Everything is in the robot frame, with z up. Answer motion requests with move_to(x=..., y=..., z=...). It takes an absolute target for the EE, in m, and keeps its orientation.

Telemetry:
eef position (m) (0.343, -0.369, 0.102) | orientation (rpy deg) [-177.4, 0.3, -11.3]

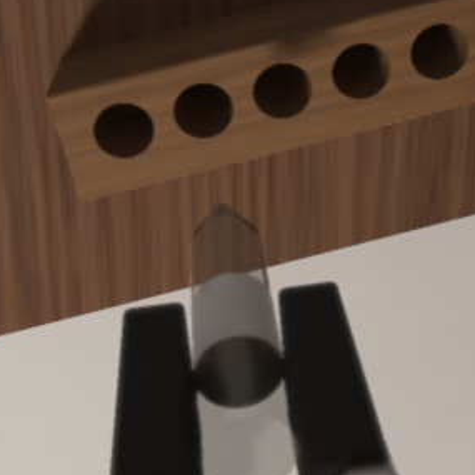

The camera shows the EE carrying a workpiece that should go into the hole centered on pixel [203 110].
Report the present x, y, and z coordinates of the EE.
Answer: (0.343, -0.369, 0.102)

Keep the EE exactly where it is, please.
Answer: move_to(x=0.343, y=-0.369, z=0.102)
